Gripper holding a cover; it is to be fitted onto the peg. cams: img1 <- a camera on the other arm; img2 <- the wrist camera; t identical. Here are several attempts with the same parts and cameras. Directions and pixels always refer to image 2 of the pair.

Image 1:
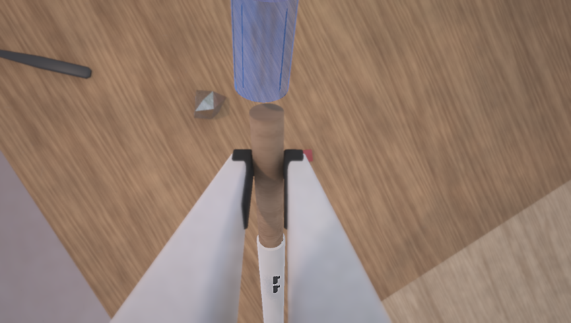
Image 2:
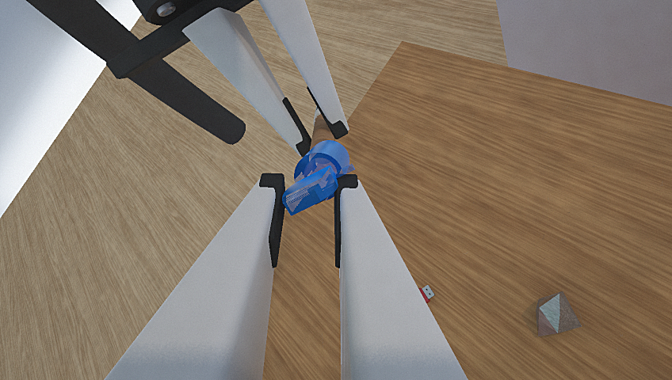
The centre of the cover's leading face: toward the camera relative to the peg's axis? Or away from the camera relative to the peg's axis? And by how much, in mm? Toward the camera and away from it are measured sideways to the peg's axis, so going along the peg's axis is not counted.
1 mm away

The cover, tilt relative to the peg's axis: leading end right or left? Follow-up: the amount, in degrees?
7.7° right

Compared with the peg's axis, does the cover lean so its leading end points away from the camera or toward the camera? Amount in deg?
4.6° away
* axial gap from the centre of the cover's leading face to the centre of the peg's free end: 6 mm

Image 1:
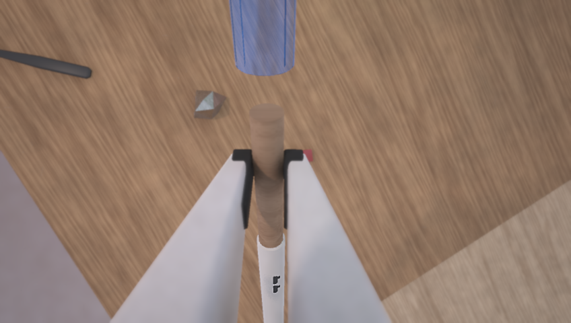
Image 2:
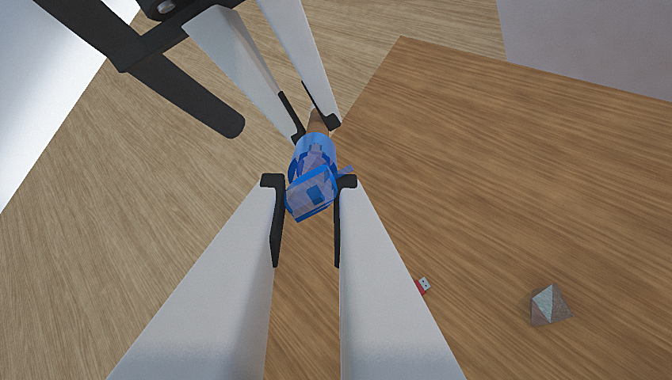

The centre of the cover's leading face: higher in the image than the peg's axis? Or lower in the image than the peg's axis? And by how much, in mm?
0 mm

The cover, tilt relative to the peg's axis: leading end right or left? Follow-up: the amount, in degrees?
0.0°

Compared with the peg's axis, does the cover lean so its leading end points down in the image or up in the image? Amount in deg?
0.0°
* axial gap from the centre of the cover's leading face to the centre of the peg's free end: 12 mm

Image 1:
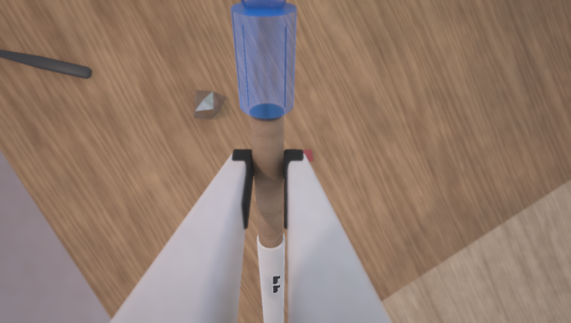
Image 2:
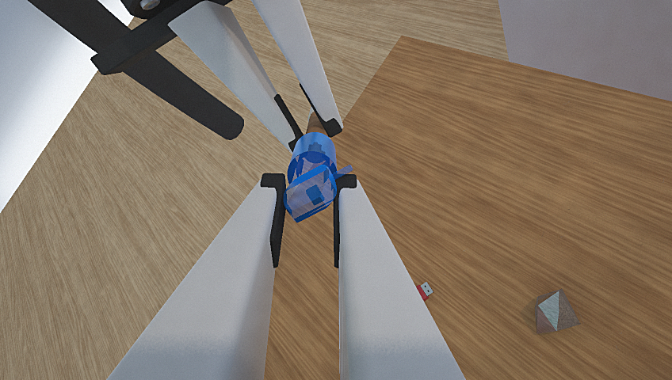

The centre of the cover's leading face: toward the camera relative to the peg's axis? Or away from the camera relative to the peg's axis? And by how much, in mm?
0 mm

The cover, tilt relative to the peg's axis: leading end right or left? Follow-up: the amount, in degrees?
0.0°

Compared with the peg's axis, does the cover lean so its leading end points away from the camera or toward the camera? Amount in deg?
0.1° toward
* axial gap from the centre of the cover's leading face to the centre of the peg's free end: 2 mm

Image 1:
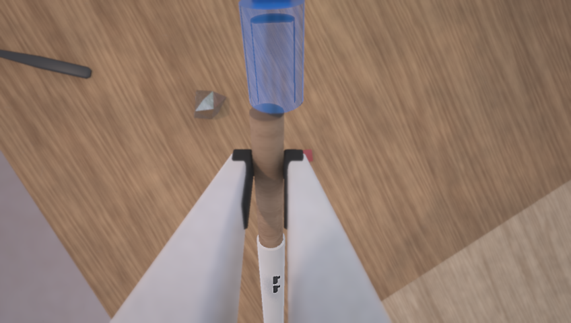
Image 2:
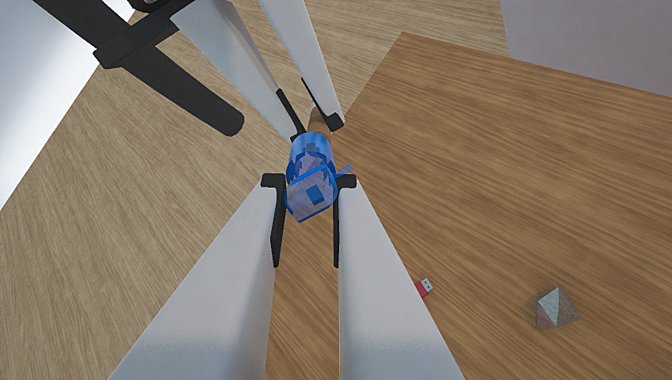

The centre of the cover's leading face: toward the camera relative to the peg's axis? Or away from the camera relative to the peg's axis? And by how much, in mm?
2 mm away

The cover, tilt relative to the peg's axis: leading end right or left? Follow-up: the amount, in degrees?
2.2° left

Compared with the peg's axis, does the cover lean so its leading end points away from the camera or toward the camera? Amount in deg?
0.6° away
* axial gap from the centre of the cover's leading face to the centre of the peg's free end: 3 mm

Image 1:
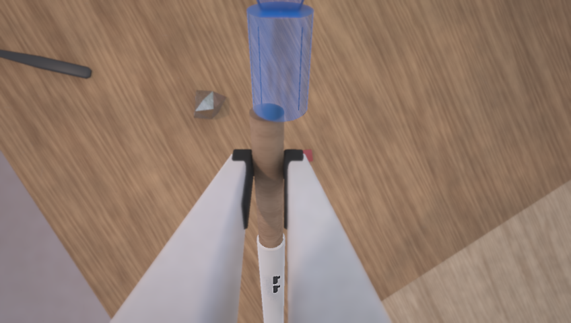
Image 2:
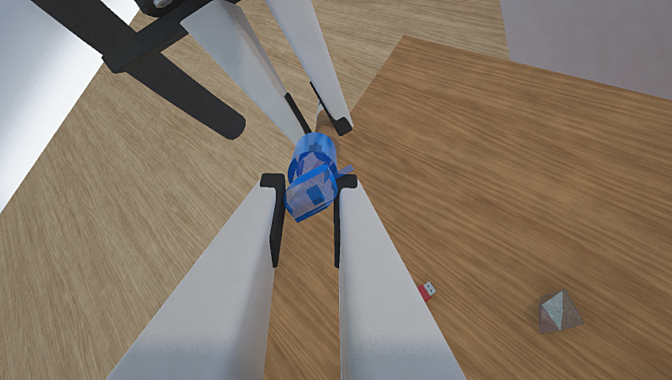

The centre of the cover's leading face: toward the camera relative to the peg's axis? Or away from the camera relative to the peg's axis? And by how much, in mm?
1 mm away

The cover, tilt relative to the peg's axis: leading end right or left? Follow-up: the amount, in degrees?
0.0°

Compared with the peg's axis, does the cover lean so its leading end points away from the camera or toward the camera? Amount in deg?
0.0°
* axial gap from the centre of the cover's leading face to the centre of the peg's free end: 2 mm

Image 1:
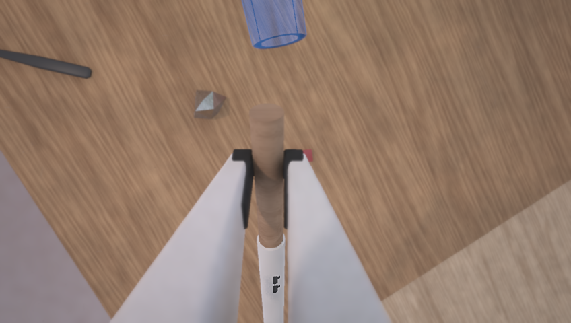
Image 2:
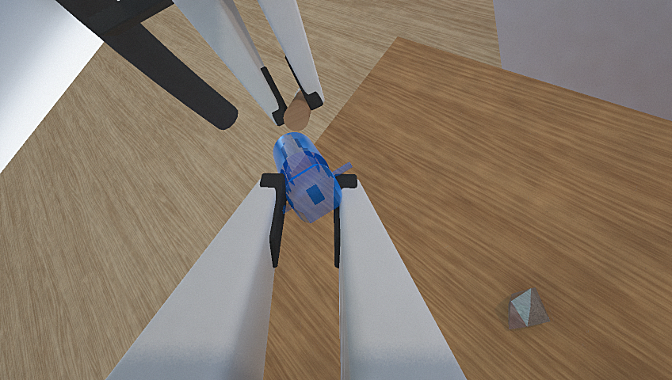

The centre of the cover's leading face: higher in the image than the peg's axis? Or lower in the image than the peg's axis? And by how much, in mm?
8 mm lower

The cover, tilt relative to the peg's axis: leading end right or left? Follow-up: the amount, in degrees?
12.6° left

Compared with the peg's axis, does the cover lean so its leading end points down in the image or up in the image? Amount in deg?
0.5° up
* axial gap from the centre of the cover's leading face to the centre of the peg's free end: 15 mm
